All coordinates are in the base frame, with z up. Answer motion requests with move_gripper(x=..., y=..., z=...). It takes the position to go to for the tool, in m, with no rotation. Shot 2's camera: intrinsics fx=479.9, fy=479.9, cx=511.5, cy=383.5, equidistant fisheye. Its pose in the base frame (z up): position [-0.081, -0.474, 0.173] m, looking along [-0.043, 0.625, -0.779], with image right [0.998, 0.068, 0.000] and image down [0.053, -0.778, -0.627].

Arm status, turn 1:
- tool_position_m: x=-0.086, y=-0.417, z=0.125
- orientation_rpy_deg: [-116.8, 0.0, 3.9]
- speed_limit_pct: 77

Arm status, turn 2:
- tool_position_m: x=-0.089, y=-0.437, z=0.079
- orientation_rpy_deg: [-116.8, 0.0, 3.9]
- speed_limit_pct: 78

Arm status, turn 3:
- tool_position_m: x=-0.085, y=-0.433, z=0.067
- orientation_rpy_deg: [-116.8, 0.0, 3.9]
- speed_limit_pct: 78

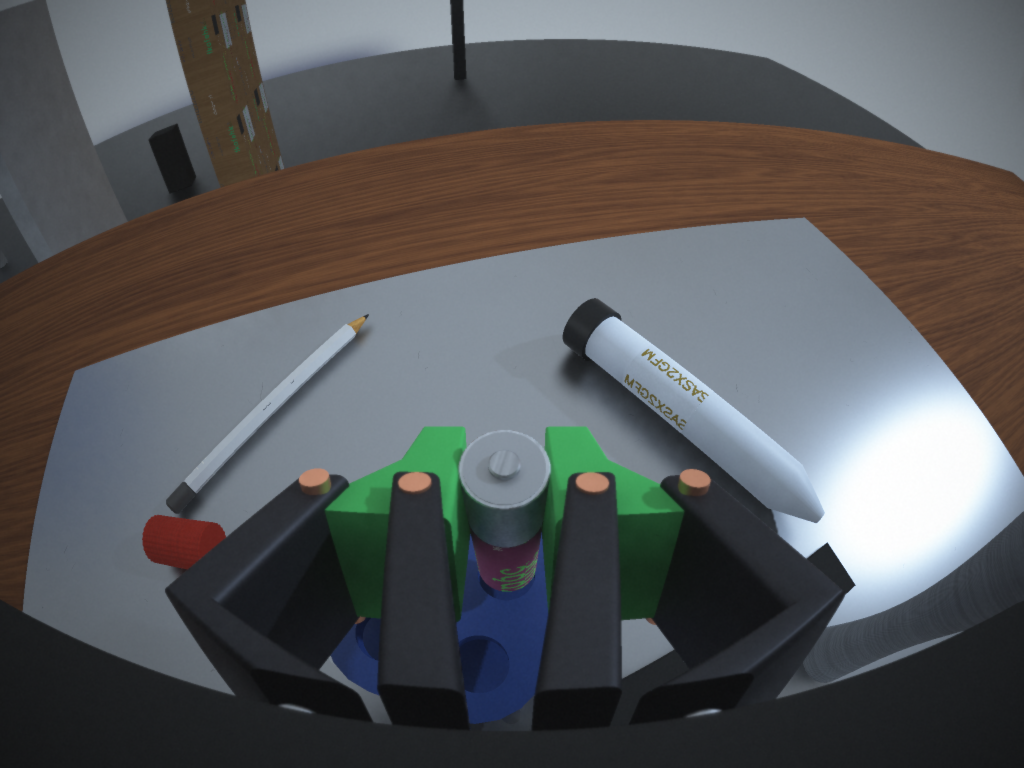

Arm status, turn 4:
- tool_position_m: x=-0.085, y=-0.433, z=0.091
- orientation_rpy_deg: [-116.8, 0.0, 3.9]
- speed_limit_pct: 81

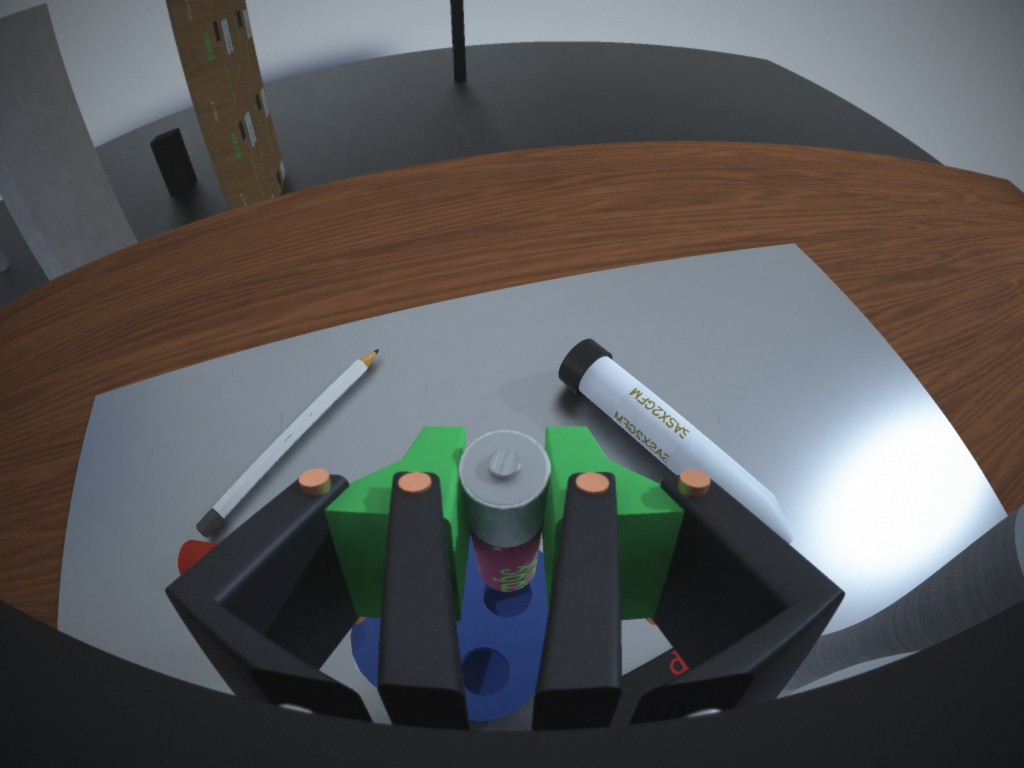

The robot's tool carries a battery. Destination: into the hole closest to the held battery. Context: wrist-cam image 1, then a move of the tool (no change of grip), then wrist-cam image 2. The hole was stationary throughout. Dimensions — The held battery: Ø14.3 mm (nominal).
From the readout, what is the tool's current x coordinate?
-0.085
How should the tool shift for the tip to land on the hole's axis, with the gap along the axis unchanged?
move_gripper(x=-0.085, y=-0.433, z=0.091)
